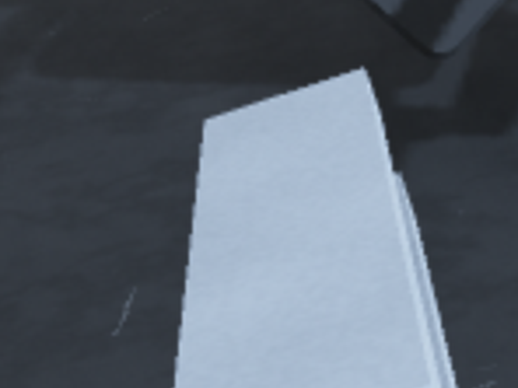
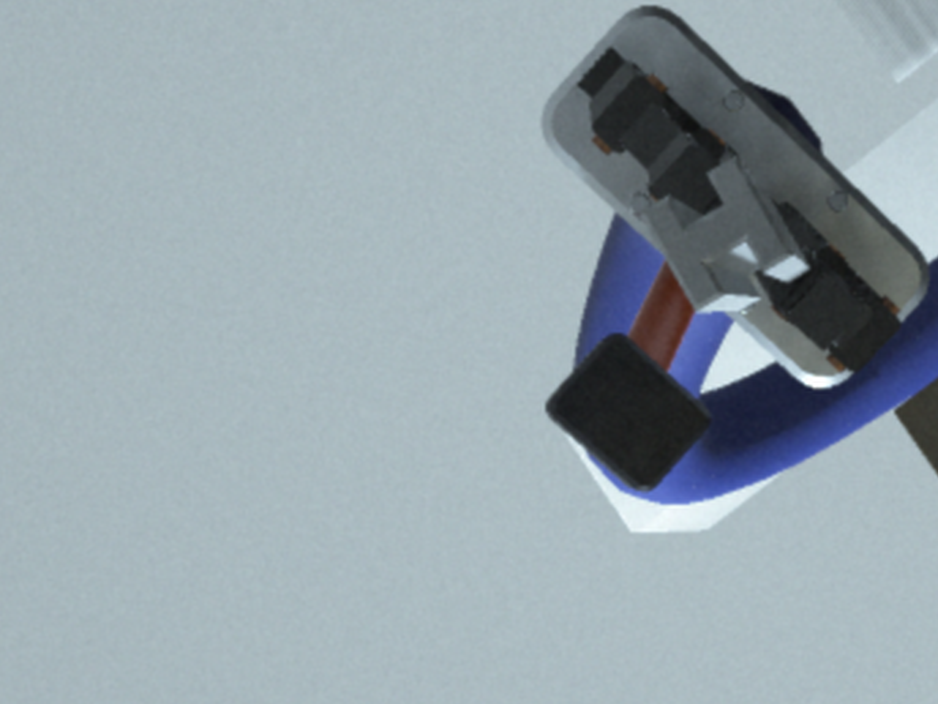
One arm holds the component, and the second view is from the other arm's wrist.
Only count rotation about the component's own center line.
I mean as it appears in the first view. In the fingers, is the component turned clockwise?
No
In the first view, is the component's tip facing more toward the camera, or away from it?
Away
